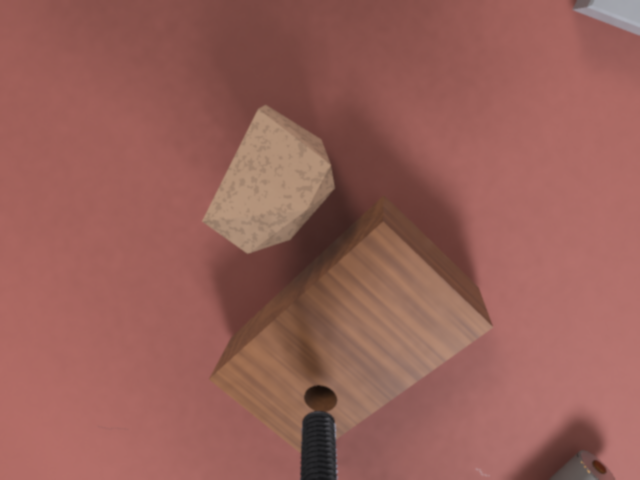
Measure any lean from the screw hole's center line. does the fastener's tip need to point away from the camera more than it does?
yes
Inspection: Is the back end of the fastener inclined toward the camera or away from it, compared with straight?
The back end is inclined 5.6° away from the camera.
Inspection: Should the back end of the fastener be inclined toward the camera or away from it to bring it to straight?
The back end should be inclined 5.6° toward the camera.
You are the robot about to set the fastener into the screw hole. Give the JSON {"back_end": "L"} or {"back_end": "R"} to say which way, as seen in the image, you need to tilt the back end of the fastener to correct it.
{"back_end": "L"}
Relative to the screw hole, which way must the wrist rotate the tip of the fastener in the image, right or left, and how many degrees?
Right, 8.6 degrees
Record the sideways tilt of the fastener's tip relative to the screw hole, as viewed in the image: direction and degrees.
Left, 8.6°
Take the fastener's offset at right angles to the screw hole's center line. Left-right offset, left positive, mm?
-0.7 mm
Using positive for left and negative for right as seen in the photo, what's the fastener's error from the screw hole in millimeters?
-0.7 mm
